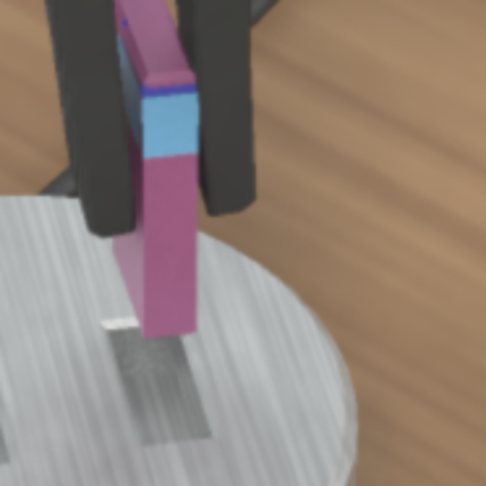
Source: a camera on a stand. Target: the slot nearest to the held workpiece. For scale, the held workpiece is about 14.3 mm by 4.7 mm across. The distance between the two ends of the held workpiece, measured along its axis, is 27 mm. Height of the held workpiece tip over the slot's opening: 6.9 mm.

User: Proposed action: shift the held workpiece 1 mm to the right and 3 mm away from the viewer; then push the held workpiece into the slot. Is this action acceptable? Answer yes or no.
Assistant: No. That move goes the wrong way. Swing the held workpiece's upper end 6° toward the viewer, pivoting on its bottom. Shift the held workpiece 1 mm to the right and 3 mm toward the viewer. Then slide it straight in.
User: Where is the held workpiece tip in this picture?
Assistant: (153, 295)
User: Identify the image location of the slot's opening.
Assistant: (159, 378)
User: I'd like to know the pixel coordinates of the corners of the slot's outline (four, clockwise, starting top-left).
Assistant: (107, 324), (175, 316), (213, 432), (142, 441)
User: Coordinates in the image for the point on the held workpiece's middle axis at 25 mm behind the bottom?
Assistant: (153, 53)
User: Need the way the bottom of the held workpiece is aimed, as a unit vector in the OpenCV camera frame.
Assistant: [0.04, 0.86, 0.51]
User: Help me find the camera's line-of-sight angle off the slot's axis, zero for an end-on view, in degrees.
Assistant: 48°
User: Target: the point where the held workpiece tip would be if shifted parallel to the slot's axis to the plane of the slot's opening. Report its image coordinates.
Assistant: (153, 353)
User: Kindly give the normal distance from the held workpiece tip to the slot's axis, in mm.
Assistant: 3 mm
